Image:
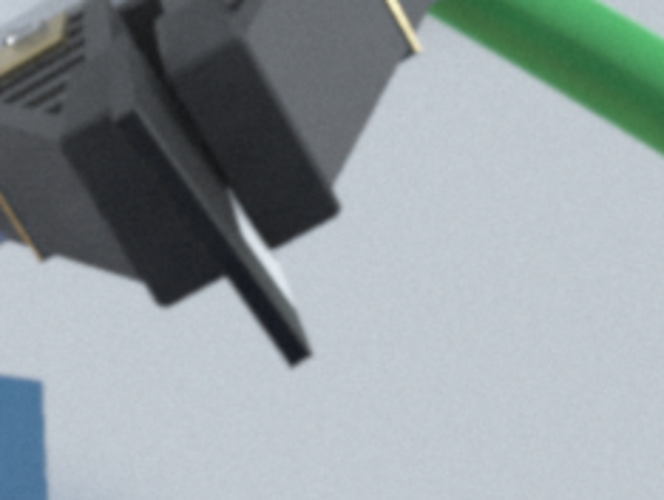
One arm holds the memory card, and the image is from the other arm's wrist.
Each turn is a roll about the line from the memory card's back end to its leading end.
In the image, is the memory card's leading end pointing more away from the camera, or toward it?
toward
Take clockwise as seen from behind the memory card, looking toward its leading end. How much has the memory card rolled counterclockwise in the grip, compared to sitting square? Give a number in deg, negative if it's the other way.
-4
